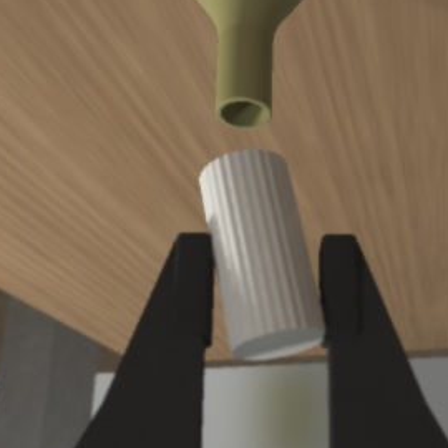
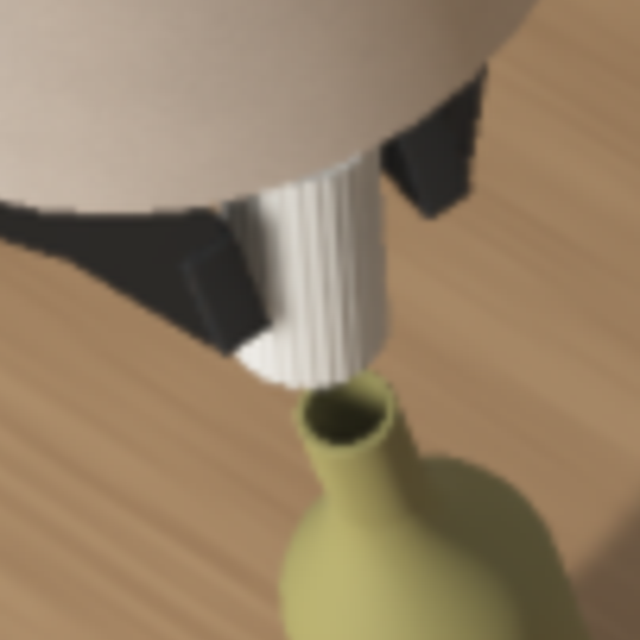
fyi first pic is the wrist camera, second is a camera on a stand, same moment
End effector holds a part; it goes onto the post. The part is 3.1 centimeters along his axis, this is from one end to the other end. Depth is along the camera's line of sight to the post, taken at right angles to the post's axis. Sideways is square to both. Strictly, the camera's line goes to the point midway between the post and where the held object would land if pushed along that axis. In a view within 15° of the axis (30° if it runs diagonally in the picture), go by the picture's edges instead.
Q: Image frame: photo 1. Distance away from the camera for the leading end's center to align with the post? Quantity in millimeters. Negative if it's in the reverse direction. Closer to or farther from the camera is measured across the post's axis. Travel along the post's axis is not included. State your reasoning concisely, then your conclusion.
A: Photo 1: leading end at [243, 173], post at [243, 114]
Photo 2: leading end at [309, 327], post at [345, 409]
Let g be the gap along the axis, d the offset away from photo 1's camera, and s the offset to the right in photo 1
s ≈ 0.4 mm
In photo 1 it looks 9.7 mm out along the axis: 0.84 g + 0.55 d = 9.7
In photo 2 it looks 8.7 mm out along the axis: 0.53 g - 0.83 d + 0.19 s = 8.7
Solving: g = 12.9 mm, d = -2.1 mm
Answer: 2.1
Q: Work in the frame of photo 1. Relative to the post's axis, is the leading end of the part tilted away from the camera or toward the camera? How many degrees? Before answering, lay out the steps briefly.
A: If it were straight, the part would be seen about 61° from end-on
It's seen about 60° from end-on
Its back end leans 61 - 60 = 1° toward the camera, so its leading end points away from the camera
Answer: 1° away
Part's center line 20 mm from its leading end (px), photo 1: [266, 282]
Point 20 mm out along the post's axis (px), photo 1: [240, 216]
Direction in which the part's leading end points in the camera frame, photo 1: [-0.21, -0.92, 0.34]
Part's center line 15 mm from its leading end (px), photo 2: [301, 228]
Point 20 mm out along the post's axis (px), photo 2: [302, 306]
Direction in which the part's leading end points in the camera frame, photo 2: [-0.12, 0.59, 0.80]
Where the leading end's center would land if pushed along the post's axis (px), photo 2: [337, 393]
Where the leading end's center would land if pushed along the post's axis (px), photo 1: [245, 108]
